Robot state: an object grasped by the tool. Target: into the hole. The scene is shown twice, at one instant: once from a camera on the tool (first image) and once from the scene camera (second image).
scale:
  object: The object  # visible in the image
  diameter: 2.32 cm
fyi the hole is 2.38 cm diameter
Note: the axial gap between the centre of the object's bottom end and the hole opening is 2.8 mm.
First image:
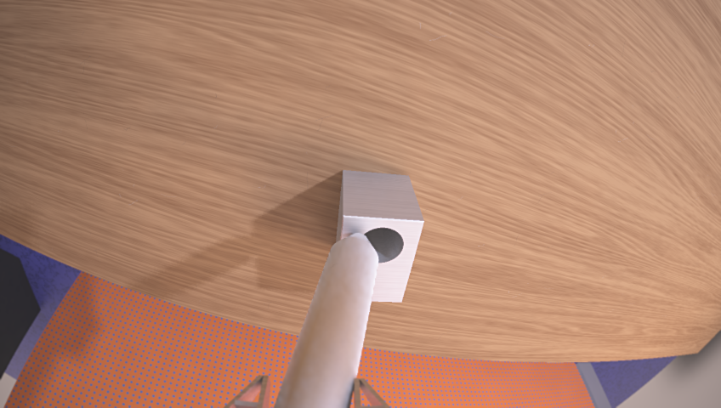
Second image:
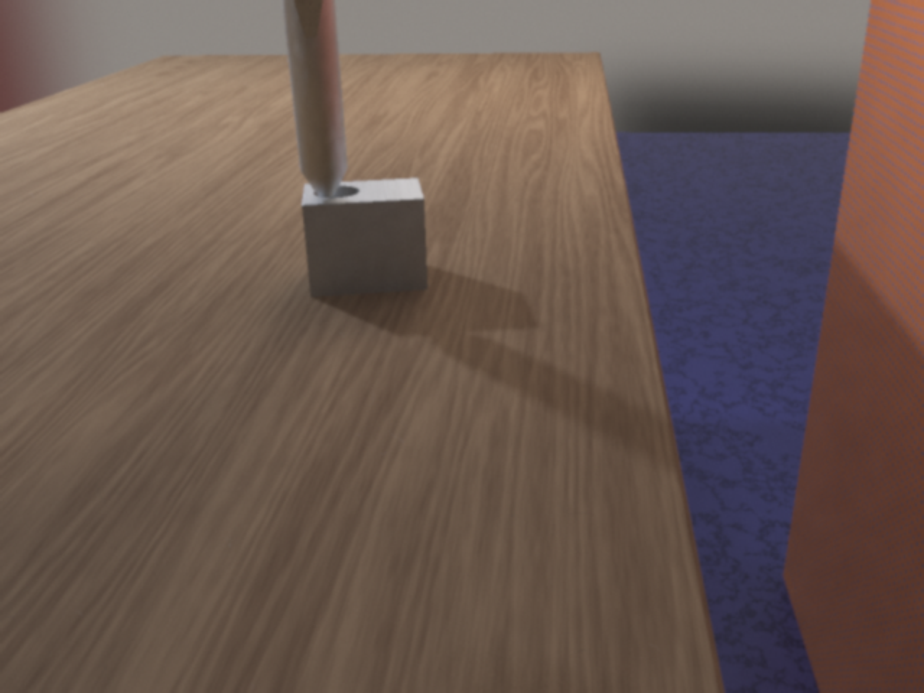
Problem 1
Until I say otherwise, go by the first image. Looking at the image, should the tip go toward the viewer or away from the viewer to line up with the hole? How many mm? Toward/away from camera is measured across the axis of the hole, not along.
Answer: away, 7.4 mm
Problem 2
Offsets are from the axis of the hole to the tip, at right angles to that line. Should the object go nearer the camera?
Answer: No
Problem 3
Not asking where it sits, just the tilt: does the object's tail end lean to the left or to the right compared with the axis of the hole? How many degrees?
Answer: left, 11 degrees
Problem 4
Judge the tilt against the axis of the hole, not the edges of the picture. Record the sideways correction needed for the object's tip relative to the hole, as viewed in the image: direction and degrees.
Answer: Left, 11°
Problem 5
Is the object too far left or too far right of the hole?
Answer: left
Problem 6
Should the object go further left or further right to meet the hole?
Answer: right
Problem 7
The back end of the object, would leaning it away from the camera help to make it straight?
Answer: Yes
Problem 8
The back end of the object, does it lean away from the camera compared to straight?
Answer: No
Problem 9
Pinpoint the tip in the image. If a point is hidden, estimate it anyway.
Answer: (358, 240)
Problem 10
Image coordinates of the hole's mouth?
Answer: (380, 245)
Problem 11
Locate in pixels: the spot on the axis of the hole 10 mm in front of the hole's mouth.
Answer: (382, 258)
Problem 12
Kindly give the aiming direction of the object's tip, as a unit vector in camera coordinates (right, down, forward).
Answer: [0.16, -0.51, 0.84]
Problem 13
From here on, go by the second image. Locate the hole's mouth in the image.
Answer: (336, 191)
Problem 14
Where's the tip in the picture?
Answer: (326, 193)
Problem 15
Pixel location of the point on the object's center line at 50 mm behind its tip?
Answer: (317, 97)
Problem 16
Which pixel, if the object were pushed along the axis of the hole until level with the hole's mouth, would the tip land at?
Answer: (326, 198)
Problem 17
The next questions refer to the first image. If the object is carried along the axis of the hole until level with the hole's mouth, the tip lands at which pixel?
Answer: (358, 237)
